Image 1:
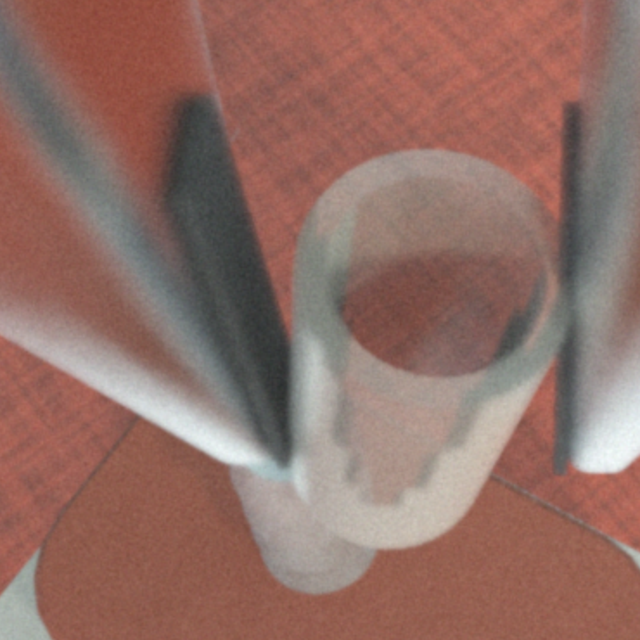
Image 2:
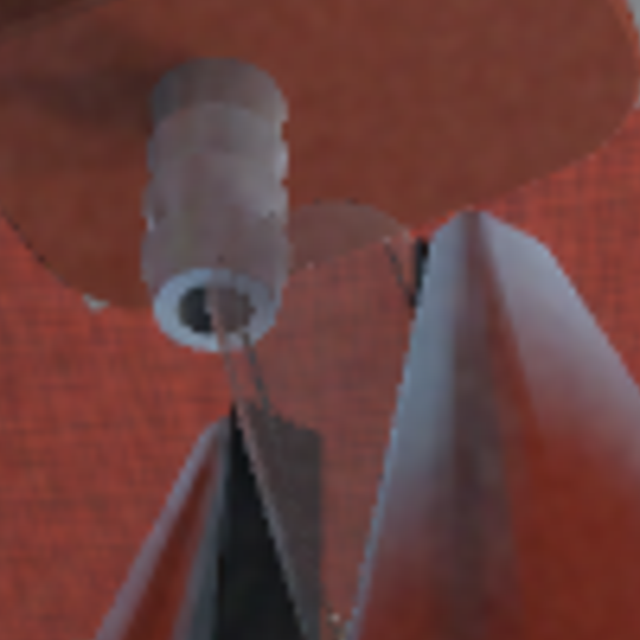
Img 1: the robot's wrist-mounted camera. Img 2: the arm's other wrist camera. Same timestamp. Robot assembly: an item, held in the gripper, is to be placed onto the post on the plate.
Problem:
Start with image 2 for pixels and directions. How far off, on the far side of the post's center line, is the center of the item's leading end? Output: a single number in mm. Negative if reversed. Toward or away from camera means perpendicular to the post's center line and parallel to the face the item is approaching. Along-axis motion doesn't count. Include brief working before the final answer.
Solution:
Image 2: leading end at (313, 280), post at (215, 310)
Image 1: leading end at (388, 454), post at (290, 431)
Let g be the gap along the axis, d the offset away from image 2's camera, and s the offset to the right in image 2
s ≈ 6.6 mm
In image 2 it looks -2.1 mm out along the axis: 0.71 g + 0.7 d - 0.03 s = -2.1
In image 1 it looks 6.4 mm across the axis (right is positive): -0.96 d + 0.28 s = 6.4
Solving: g = 2.0 mm, d = -4.7 mm
Final answer: -4.7
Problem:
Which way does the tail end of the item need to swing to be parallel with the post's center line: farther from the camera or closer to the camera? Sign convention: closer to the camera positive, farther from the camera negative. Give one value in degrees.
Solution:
-2
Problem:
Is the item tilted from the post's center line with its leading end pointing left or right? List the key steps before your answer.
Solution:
Leading end at (313, 280)
10 mm back along its center line: (350, 382)
If it were straight, that would be at (320, 388)
The difference has a component of 29.9 px right
At about 16.37 px/mm, that's 29.9 / 16.37 = 1.8 mm
Its tail end leans asin(1.8 / 10) = 10° that way, so its leading end points left
Final answer: left
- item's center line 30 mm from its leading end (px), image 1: (432, 293)
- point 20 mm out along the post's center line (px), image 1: (251, 294)
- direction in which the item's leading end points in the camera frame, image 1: [-0.20, 0.33, 0.92]
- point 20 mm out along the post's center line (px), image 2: (215, 534)
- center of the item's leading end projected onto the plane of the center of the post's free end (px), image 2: (312, 260)
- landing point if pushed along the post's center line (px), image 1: (389, 465)
